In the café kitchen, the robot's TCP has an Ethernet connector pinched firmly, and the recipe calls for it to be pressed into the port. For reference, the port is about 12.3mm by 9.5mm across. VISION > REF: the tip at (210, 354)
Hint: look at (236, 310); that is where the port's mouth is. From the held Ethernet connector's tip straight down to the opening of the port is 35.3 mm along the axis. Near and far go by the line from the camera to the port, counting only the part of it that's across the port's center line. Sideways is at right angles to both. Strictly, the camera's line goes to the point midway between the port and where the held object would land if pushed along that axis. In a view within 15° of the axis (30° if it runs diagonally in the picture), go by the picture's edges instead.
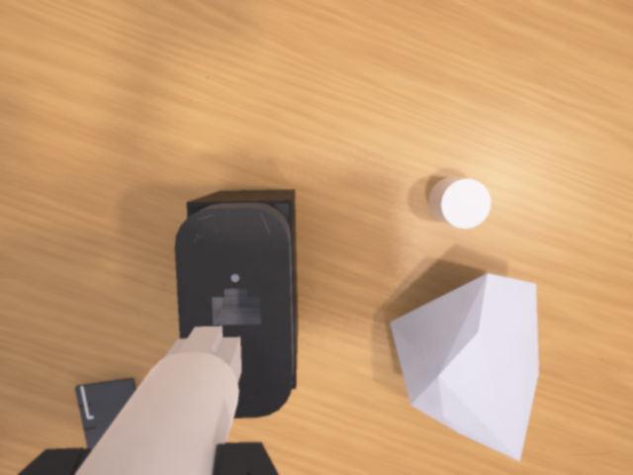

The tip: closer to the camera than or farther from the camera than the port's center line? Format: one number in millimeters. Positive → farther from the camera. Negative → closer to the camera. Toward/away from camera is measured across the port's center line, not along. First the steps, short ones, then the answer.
Tip at (210, 354), port at (236, 310)
Gap along the axis ≈ 35.3 mm
Pushed straight in, it lands at (234, 302)
Its miss has a component of 6.5 px closer to the camera
Scale that way ≈ 3.78 px/mm
Offset = 6.5 / 3.78 = 1.7 mm
So: -1.7

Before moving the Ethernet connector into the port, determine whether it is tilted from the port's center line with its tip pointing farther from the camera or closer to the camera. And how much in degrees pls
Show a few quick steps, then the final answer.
If it were straight, the Ethernet connector would be seen about 23° from end-on
It's seen about 23° from end-on
Its rear end leans 23 - 23 = 0°
So: 0°

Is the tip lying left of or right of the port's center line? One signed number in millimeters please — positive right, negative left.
-1.2

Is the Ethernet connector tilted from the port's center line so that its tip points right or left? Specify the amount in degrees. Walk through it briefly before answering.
Tip at (210, 354)
30 mm back along its center line: (168, 441)
If it were straight, that would be at (168, 441)
The difference has a component of 0.4 px right
At about 7.77 px/mm, that's 0.4 / 7.77 = 0.1 mm
Its rear end leans asin(0.1 / 30) = 0° that way
So: 0°
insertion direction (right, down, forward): [-0.03, -0.13, 0.99]
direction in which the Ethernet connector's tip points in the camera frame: [-0.03, -0.13, 0.99]
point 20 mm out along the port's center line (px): (224, 337)
